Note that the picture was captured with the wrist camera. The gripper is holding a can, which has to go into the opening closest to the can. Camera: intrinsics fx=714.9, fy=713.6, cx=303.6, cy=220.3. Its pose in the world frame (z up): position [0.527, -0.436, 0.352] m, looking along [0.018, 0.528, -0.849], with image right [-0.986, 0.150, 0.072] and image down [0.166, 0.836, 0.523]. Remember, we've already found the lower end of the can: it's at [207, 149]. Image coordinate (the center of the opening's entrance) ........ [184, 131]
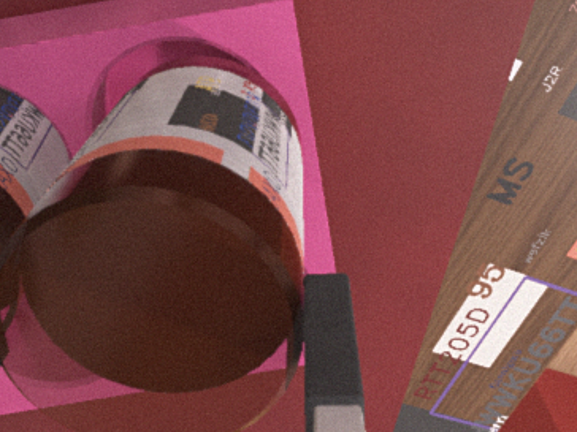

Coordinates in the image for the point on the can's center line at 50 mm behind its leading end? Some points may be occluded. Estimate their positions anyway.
[185, 213]
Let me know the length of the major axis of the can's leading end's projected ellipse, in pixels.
179 px
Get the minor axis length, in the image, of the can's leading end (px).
164 px
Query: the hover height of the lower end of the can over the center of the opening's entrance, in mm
15.1 mm
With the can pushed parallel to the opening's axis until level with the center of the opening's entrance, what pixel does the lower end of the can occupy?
[209, 130]
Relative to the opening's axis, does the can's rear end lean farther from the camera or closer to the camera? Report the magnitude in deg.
closer, 5.1 deg
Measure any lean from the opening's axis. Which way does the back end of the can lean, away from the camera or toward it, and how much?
Toward the camera, 5.1 degrees.
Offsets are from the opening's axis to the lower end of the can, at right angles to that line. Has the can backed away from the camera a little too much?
No
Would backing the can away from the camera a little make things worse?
No
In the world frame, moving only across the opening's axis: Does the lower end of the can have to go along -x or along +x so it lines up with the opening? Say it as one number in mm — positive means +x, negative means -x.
8.4
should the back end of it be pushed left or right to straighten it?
right
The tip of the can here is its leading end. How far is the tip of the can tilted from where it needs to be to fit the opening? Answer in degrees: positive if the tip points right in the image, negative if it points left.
+4.8°
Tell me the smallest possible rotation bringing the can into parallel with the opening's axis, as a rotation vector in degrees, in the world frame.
[-6, -3, 0]
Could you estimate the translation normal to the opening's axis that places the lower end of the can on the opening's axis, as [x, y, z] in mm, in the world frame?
[8.4, -1.0, 0.0]
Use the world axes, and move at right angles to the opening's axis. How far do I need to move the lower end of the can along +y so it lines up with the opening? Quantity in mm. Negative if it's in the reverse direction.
-1.0
